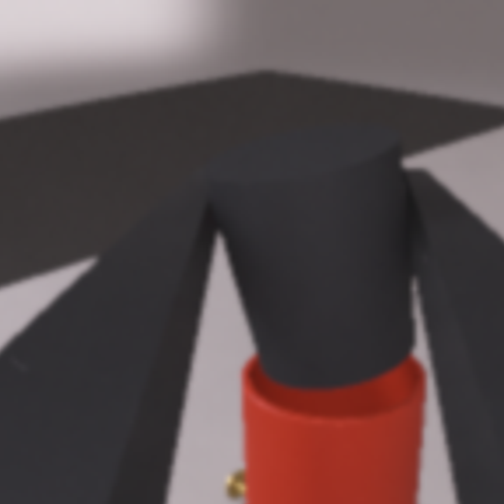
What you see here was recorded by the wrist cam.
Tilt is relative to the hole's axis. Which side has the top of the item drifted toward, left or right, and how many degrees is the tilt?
Left, 10.3°

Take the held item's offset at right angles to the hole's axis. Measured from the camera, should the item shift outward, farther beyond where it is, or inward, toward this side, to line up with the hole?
Outward
